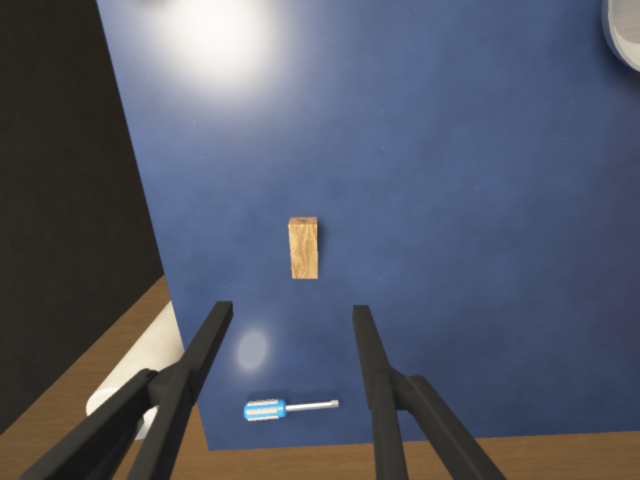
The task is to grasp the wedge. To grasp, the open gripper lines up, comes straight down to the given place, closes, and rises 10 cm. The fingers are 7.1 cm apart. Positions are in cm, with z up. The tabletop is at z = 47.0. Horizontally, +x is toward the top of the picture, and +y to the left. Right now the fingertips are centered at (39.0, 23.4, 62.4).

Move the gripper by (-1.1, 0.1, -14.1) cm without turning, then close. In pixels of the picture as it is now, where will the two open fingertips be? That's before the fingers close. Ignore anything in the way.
(267, 241) and (336, 244)

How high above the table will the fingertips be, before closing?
1.3 cm

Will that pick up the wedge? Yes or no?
Yes
